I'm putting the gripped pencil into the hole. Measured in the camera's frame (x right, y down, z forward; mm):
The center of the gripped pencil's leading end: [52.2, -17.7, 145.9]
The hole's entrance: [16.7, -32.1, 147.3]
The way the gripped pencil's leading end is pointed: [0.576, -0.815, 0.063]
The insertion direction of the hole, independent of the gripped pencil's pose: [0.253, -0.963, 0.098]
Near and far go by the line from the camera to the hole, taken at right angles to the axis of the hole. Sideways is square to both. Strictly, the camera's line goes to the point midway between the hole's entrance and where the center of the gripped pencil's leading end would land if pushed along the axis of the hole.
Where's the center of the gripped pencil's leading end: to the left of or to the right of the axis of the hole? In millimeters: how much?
right, 37.5 mm
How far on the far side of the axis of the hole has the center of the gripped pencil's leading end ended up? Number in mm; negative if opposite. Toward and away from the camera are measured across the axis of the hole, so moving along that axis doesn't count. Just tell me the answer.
6.1
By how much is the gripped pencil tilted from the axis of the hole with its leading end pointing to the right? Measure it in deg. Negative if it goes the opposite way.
20.4
